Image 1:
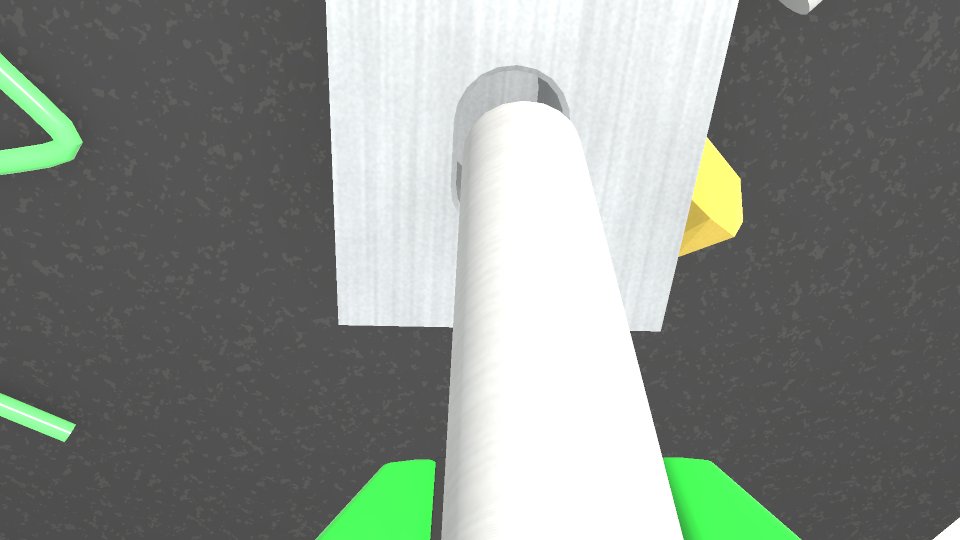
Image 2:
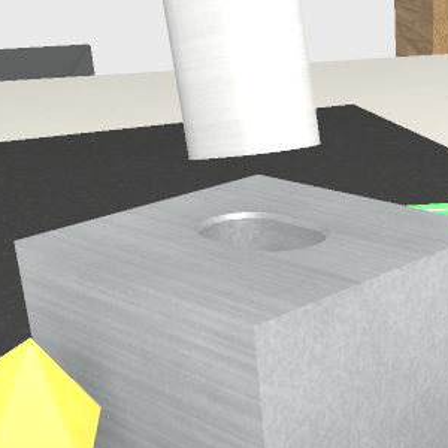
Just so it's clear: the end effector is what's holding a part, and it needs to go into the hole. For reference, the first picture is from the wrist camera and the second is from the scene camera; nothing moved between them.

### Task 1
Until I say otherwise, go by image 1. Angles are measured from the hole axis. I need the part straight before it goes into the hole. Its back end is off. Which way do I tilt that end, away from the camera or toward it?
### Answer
Toward the camera.

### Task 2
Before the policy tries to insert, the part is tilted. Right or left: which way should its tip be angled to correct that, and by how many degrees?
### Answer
Left, 7 degrees

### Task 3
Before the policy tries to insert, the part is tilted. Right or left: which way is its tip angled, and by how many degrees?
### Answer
Right, 7 degrees

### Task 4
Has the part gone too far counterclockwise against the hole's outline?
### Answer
Yes

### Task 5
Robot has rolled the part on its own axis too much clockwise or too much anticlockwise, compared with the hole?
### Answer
anticlockwise

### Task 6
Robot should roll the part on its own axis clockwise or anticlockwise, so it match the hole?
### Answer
clockwise
